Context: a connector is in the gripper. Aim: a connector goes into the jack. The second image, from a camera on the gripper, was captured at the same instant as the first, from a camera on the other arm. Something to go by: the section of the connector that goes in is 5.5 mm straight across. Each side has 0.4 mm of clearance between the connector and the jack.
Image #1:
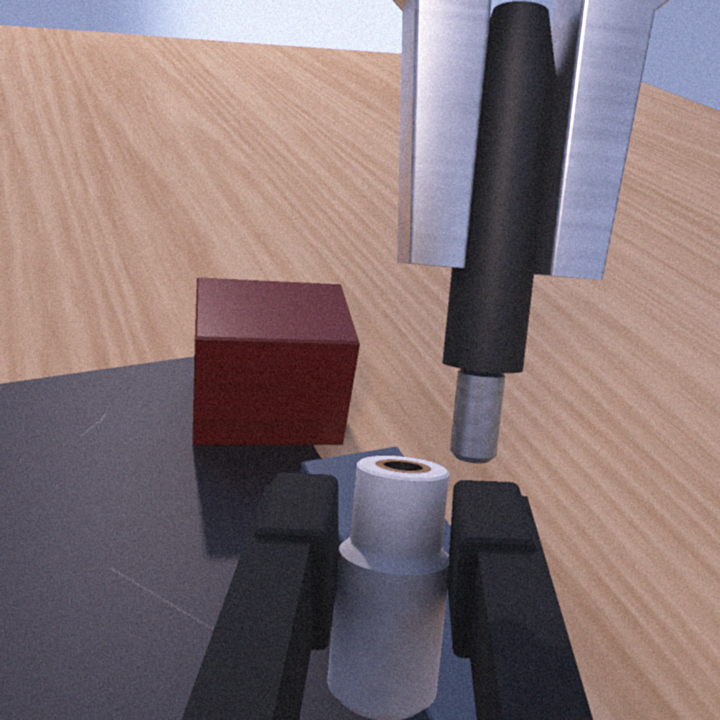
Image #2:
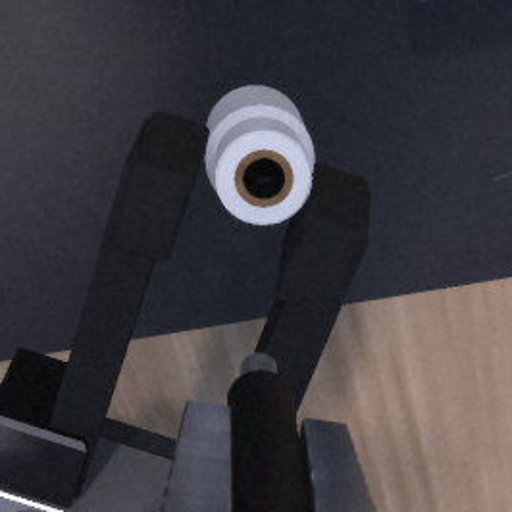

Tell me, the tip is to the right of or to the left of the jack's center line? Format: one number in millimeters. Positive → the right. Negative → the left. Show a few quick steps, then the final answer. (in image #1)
Tip at (472, 458), jack at (403, 466)
Gap along the axis ≈ 7.6 mm
Pushed straight in, it lands at (465, 521)
Its miss has a component of 66.6 px to the right
Scale that way ≈ 7.37 px/mm
Offset = 66.6 / 7.37 = 9.0 mm
Answer: 9.0

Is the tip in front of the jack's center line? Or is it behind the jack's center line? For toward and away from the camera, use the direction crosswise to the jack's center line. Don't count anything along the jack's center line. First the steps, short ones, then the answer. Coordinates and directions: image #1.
Image #1: tip at (472, 458), jack at (403, 466)
Image #2: tip at (258, 367), jack at (263, 178)
Let g be the gap along the axis, d the offset away from image #1's camera, and s the offset to the right in image #1
s ≈ 9.0 mm
In image #1 it looks 1.7 mm out along the axis: 0.97 g + 0.22 d - 0.01 s = 1.7
In image #2 it looks 27.0 mm out along the axis: 0.23 g - 0.81 d + 0.54 s = 27.0
Solving: g = 7.6 mm, d = -25.2 mm
Answer: in front

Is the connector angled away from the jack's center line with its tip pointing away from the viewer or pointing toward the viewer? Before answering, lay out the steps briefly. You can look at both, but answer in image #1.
Tip at (472, 458)
50 mm back along its center line: (520, 12)
If it were straight, that would be at (519, 20)
The difference has a component of 8.1 px toward the viewer
At about 3.73 px/mm, that's 8.1 / 3.73 = 2.2 mm
Its back end leans asin(2.2 / 50) = 3° that way, so its tip points away from the viewer
Answer: away
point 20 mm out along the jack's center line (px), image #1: (415, 337)
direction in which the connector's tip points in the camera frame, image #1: [-0.08, 0.99, 0.13]
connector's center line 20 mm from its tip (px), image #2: (262, 430)
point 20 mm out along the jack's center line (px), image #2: (270, 212)
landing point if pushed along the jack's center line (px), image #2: (256, 349)
